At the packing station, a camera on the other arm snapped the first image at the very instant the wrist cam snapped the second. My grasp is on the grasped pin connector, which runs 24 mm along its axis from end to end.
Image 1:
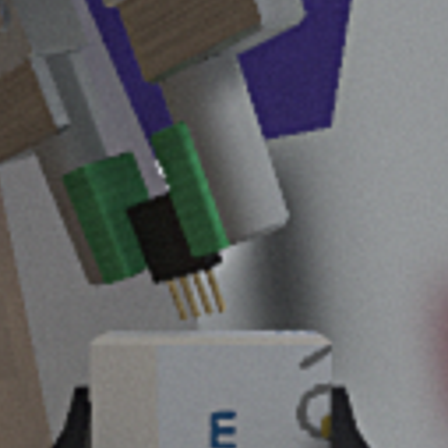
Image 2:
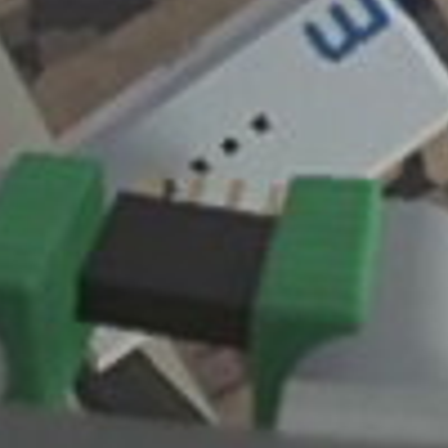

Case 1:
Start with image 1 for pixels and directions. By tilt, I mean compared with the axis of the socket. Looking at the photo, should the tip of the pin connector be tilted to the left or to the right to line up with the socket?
To the left.
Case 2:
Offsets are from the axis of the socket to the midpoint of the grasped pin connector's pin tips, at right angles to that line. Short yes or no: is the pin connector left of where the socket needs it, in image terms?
Yes
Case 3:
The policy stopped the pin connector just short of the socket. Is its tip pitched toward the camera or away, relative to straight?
Its tip is pitched away from the camera.
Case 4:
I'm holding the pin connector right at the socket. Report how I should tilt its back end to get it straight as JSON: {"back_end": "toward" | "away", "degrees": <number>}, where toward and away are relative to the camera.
{"back_end": "away", "degrees": 7}
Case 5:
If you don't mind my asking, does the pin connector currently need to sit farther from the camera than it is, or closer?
farther
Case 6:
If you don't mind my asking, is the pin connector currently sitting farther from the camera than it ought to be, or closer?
closer
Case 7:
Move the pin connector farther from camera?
Yes
